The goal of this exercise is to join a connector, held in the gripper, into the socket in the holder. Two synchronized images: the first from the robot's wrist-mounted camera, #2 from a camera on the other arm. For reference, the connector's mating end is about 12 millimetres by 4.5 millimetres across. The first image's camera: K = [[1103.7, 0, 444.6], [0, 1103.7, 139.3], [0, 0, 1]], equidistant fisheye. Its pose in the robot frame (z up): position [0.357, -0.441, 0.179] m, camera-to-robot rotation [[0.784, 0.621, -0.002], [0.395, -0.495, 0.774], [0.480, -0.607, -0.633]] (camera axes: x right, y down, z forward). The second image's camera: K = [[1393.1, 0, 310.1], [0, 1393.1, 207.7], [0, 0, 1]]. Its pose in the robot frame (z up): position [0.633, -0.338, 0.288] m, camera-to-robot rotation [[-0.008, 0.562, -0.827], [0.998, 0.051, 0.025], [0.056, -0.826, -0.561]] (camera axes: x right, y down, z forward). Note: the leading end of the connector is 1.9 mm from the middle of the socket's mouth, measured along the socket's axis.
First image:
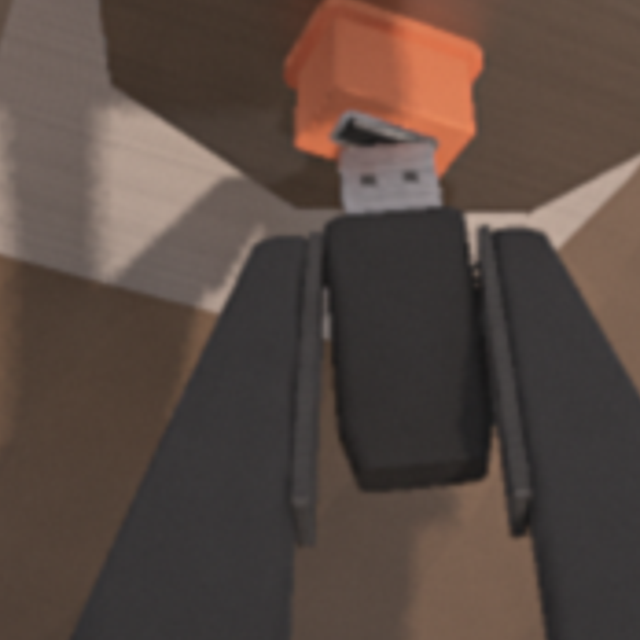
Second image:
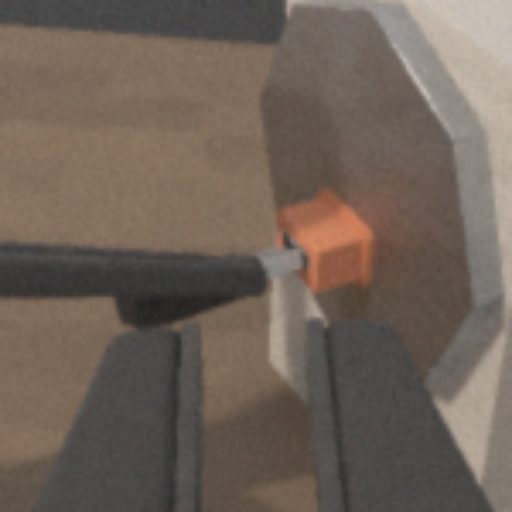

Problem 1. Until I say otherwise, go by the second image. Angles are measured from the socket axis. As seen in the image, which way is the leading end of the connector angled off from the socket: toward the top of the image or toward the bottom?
top
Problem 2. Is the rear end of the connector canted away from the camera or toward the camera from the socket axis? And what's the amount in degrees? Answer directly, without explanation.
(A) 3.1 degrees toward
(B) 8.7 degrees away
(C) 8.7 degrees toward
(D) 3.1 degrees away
A
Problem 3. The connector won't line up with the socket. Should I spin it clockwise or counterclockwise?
Spin it 28.3° clockwise.
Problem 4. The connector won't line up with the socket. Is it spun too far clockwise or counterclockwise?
It's spun 28.3° too far counterclockwise.
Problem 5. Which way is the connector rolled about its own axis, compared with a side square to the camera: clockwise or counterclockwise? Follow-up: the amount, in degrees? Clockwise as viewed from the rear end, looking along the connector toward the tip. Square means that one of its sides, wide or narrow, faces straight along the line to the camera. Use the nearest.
Can't tell exactly from this view: probably between 23.0 degrees clockwise and 10.0 degrees counterclockwise. I'd look again from closer, or from another side.
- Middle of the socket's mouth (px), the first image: [384, 140]
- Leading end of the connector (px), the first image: [386, 155]
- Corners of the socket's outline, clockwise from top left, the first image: [350, 115], [434, 142], [417, 163], [334, 138]
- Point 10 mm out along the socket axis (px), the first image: [386, 199]
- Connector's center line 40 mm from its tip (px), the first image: [418, 434]
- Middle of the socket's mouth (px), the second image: [295, 251]
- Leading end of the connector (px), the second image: [289, 256]
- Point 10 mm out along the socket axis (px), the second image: [260, 261]
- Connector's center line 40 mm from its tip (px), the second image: [147, 306]
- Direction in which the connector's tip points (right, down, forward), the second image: [0.83, -0.27, 0.49]
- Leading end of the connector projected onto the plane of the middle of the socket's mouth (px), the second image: [296, 254]
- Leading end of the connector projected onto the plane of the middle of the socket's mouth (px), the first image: [385, 144]
